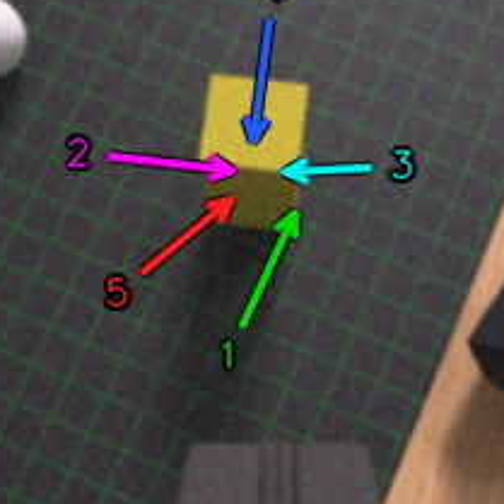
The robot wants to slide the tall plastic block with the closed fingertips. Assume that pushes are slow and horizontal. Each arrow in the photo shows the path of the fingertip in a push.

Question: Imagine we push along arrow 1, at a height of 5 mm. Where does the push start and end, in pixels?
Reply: From [242, 325] to [294, 213]

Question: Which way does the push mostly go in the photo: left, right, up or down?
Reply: up

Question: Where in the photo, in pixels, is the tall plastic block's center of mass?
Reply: [256, 161]

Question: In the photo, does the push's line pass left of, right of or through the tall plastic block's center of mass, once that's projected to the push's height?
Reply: Right of it

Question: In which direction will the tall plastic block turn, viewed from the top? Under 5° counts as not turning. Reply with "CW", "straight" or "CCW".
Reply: CCW
